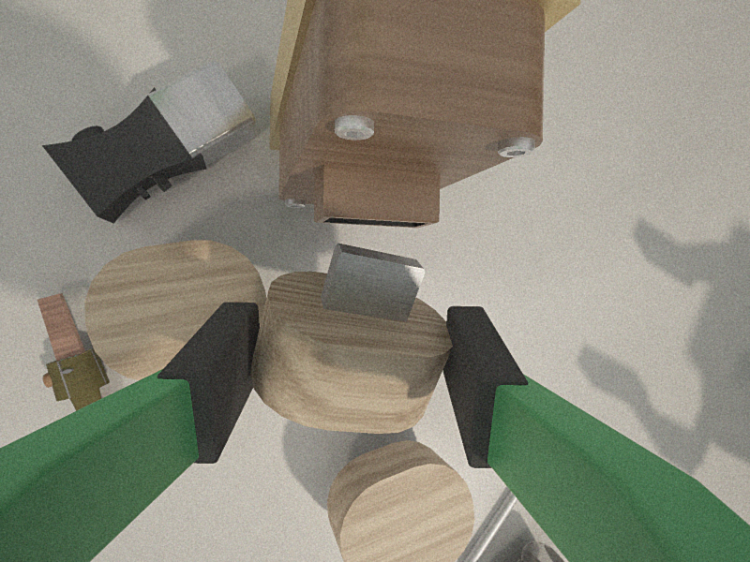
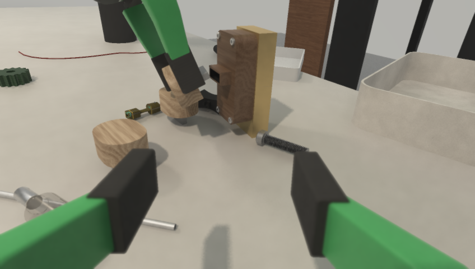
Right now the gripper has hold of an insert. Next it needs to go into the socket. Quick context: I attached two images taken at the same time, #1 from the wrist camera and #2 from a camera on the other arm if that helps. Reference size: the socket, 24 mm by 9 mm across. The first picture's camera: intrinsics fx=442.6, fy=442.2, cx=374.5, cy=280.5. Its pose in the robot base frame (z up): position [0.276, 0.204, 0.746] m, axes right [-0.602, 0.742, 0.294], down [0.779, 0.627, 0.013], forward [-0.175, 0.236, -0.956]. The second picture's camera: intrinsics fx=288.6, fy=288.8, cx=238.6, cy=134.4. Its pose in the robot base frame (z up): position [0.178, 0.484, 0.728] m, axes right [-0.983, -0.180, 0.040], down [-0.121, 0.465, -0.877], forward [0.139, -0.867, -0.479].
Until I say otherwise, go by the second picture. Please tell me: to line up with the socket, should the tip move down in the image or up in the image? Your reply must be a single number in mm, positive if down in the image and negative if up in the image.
4.3

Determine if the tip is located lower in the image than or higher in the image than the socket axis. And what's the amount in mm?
4.3 mm higher

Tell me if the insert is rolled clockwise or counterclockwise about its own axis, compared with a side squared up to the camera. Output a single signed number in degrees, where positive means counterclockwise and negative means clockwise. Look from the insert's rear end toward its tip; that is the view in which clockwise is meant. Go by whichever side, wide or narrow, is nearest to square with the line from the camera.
-22

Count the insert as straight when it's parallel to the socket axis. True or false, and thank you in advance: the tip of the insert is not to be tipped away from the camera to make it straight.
False

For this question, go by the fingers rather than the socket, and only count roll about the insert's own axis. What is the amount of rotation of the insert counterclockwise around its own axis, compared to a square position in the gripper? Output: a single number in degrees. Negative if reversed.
-14

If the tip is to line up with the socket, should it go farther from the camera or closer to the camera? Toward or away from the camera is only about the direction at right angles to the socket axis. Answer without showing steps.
farther

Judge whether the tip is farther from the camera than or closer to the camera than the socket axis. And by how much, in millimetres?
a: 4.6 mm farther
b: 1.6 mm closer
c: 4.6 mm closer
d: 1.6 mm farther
b

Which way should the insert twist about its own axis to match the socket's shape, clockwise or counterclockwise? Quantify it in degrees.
0°

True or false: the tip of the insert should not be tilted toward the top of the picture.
True
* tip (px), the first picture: (381, 256)
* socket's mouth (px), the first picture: (375, 222)
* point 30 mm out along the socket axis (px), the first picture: (373, 346)
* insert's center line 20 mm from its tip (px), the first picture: (357, 328)
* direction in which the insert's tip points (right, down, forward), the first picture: [0.29, -0.89, -0.36]
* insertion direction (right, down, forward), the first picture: [0.02, -1.00, -0.01]
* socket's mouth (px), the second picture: (214, 75)
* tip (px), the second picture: (206, 71)
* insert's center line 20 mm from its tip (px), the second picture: (187, 81)
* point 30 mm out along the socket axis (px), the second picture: (184, 78)
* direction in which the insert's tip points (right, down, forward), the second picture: [0.88, -0.47, 0.06]
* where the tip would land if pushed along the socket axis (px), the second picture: (214, 70)
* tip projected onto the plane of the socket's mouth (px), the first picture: (382, 220)
